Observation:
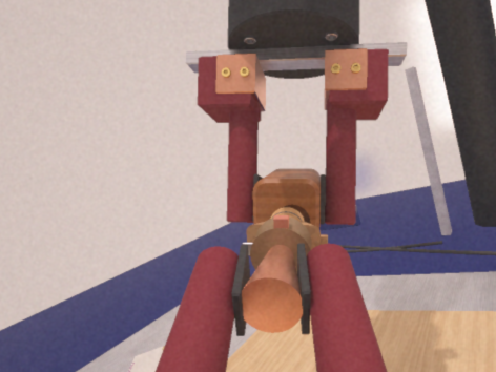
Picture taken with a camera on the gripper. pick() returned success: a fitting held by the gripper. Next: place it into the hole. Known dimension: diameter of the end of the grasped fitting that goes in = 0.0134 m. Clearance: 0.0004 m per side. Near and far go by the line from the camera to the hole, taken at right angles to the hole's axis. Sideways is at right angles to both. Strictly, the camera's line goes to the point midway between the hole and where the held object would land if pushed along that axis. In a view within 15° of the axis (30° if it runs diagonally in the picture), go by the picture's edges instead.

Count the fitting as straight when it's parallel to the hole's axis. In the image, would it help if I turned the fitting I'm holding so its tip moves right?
Yes

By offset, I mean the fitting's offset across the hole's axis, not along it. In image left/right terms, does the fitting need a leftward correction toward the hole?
No

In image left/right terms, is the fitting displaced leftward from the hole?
Yes

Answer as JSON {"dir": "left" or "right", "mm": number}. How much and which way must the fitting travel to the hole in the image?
{"dir": "right", "mm": 1.8}

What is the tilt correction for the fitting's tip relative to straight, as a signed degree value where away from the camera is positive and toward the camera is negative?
+7°
